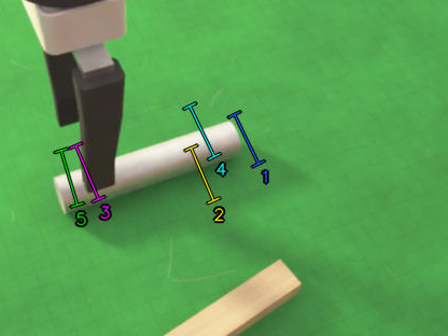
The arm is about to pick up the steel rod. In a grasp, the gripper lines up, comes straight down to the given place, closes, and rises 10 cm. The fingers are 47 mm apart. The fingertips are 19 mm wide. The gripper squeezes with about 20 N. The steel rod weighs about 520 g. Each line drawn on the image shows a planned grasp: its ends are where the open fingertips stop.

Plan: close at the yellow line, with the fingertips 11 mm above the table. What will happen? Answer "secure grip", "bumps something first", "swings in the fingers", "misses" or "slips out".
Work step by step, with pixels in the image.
Open fingertips: (191, 147) and (213, 200)
Way in: a finger hits the steel rod at (204, 132).
Answer: bumps something first
